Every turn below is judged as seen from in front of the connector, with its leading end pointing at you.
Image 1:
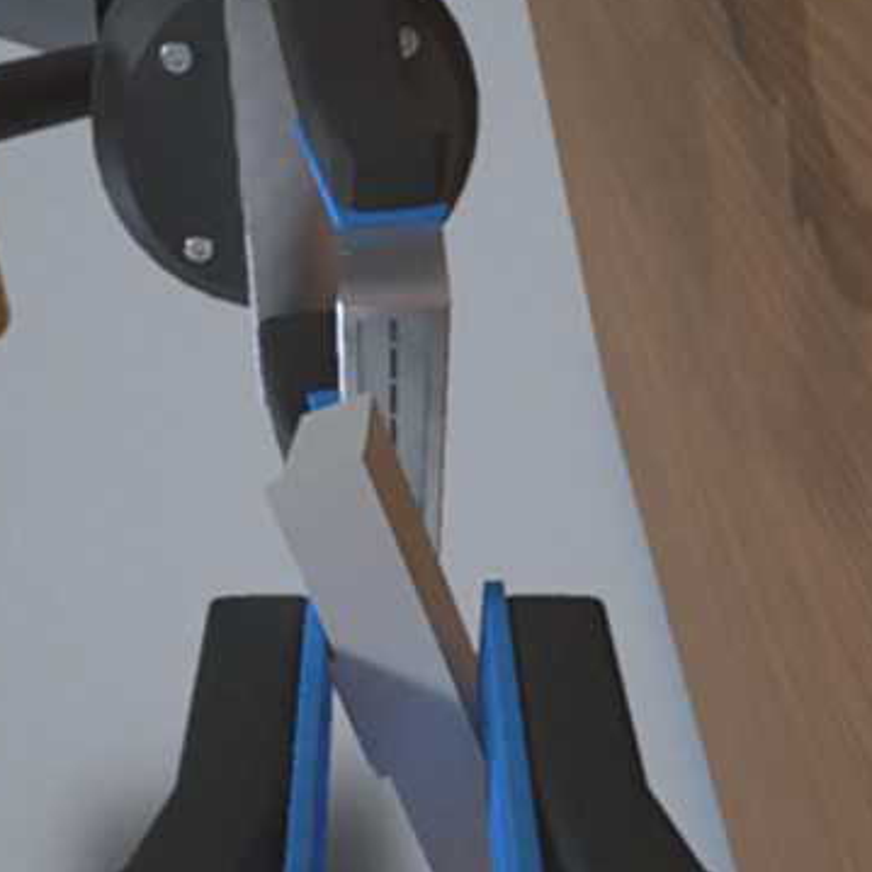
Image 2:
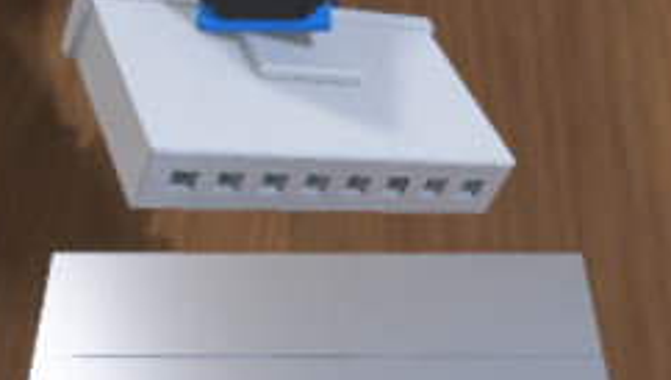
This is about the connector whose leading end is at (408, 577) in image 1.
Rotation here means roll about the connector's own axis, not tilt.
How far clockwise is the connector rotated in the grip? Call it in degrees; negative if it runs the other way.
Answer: 21
